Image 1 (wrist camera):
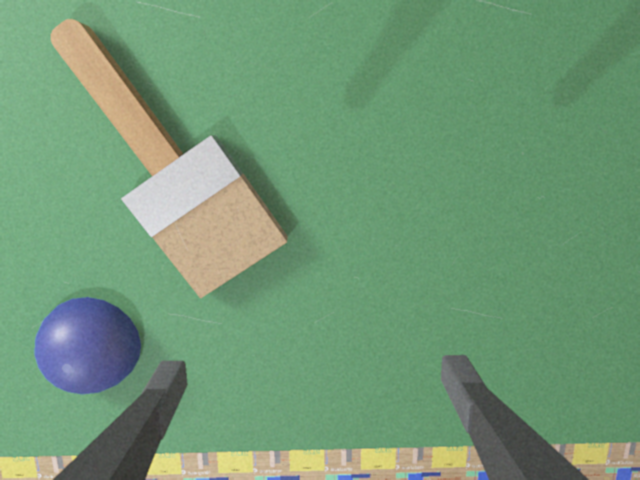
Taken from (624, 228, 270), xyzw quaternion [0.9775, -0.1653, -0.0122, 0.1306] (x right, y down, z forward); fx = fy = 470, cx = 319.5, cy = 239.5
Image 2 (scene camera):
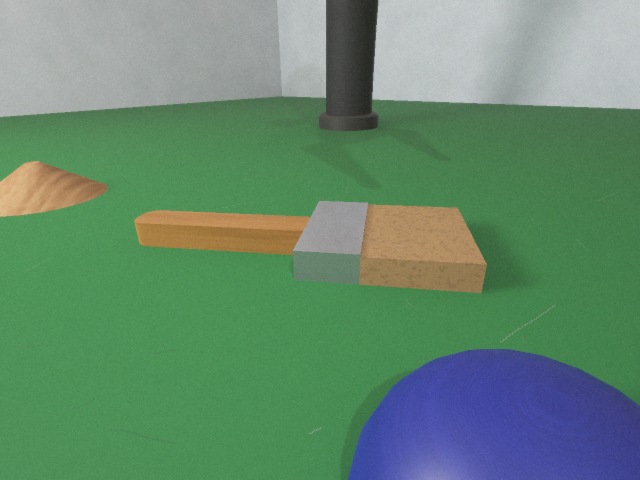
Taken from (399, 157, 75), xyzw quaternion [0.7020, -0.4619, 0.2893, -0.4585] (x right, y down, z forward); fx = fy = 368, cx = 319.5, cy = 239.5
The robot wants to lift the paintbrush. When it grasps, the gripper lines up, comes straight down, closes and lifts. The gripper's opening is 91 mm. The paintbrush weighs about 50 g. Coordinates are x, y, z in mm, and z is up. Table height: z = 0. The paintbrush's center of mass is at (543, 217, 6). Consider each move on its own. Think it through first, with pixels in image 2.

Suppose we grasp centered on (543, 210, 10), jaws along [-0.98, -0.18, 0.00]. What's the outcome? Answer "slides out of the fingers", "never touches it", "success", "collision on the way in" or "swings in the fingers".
Open fingertips: (320, 283) and (359, 200)
Their height above the table: 10 mm
Way in: clear.
The fingers overlap it by 3 mm from their tips.
Width at the pads: 61 mm
Once gripped, the pads press on it head-on.
Weight: about 50 g
Center of mass: (330, 236), 7 mm horizontally from the middle of where it's gripped
The pads can hold that.
Answer: success

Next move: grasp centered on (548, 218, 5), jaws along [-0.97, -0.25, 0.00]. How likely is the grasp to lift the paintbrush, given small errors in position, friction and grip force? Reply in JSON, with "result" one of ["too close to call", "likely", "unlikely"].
Open fingertips: (316, 283) and (343, 204)
Their height above the table: 5 mm
Way in: clear.
The fingers overlap it by 8 mm from their tips.
Width at the pads: 61 mm
Once gripped, the pads press on it head-on.
Weight: about 50 g
Center of mass: (330, 236), 1 mm horizontally from the middle of where it's gripped
The pads can hold that.
Answer: {"result": "likely"}

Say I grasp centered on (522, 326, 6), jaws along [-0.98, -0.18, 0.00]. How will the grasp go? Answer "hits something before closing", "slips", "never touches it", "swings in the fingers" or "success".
Open fingertips: (47, 260) and (174, 195)
Their height above the table: 6 mm
Way in: clear.
Between the pads: nothing. They close 11 mm to the side of it.
Answer: never touches it
